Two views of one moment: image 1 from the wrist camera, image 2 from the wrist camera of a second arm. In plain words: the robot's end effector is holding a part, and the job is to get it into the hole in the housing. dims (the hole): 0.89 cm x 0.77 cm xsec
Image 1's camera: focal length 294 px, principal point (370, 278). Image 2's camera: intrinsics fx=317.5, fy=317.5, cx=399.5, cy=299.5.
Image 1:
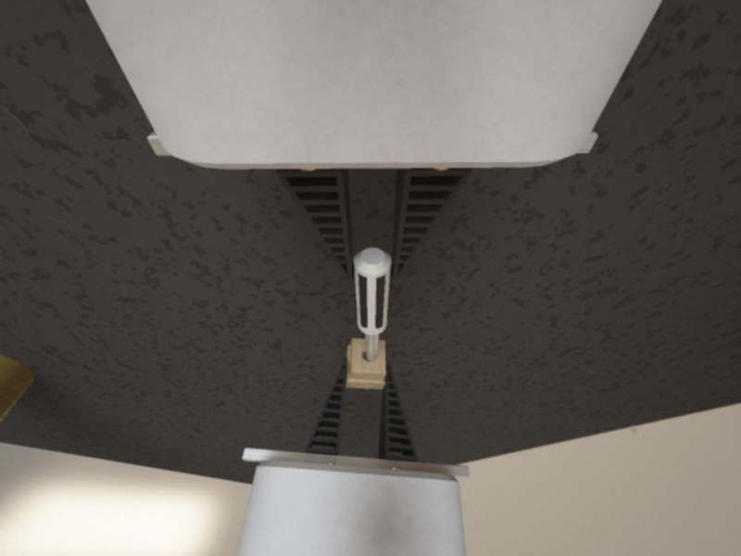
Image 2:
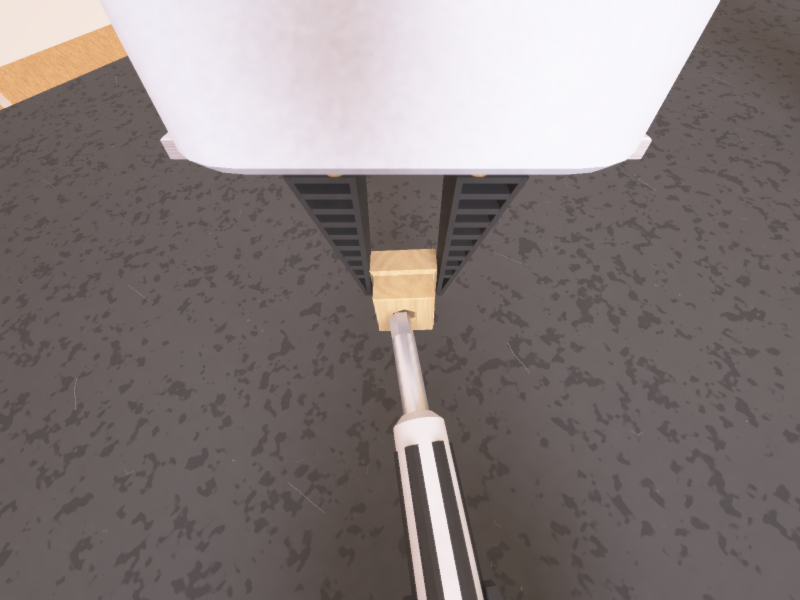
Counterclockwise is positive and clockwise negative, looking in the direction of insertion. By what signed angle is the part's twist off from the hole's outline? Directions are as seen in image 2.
+19°
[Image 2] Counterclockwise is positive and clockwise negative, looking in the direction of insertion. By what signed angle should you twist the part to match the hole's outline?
-19°
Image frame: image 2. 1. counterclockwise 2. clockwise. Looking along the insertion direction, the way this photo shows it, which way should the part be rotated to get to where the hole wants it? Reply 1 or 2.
2
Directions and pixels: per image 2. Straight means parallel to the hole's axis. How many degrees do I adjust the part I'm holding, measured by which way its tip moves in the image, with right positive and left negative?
8°
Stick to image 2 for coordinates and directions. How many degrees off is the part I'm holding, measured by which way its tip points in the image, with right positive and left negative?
-8°
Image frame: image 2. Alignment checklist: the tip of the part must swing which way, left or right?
right
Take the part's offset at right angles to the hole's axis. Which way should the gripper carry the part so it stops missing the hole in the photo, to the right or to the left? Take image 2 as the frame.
It should carry it to the right.
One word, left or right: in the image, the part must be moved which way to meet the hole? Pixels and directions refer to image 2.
right
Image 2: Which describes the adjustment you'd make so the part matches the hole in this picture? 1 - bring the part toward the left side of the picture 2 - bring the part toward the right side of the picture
2
